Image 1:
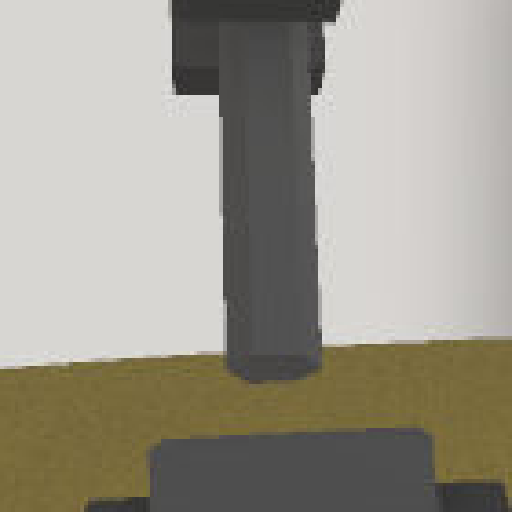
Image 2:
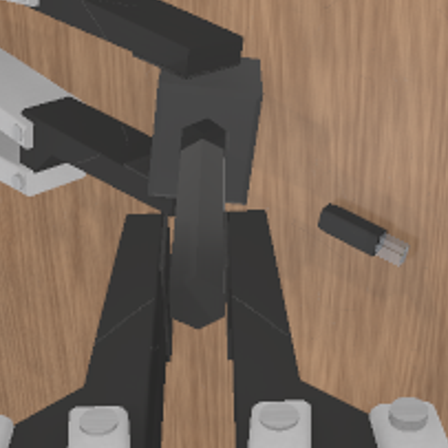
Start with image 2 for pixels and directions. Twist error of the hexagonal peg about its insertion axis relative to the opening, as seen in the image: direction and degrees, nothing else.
counterclockwise 8°
